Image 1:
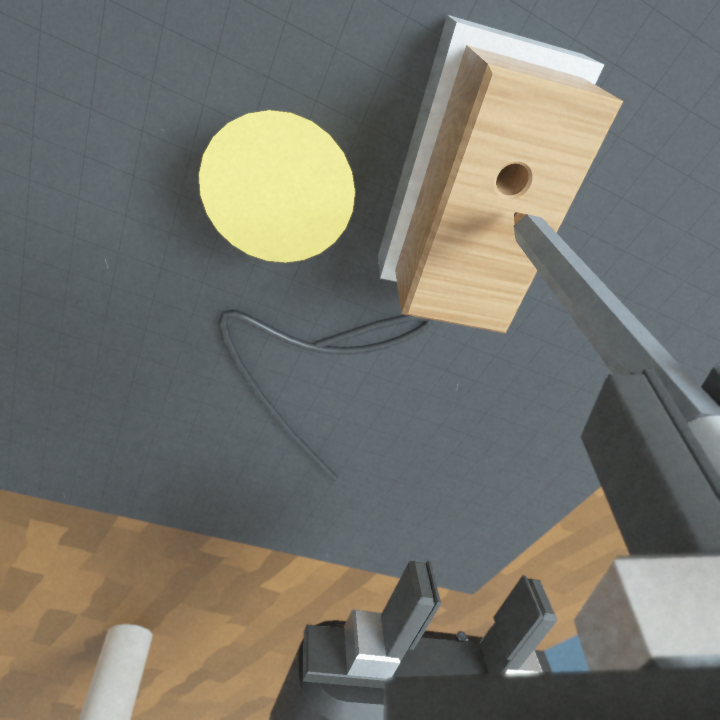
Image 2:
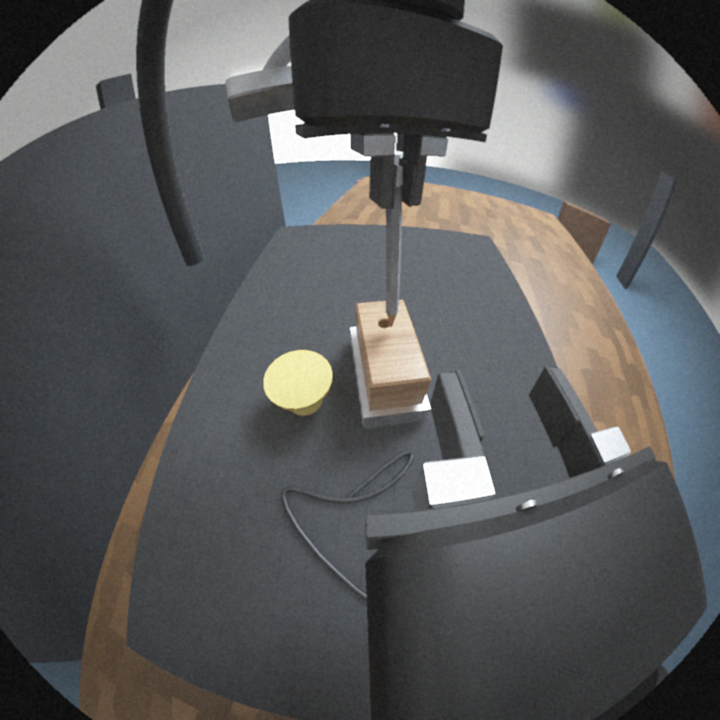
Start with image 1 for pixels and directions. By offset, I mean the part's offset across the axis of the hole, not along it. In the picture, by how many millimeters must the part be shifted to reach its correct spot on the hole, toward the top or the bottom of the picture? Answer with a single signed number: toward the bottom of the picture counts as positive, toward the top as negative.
-9.7 mm
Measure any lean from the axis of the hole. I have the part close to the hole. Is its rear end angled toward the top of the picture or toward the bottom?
Top
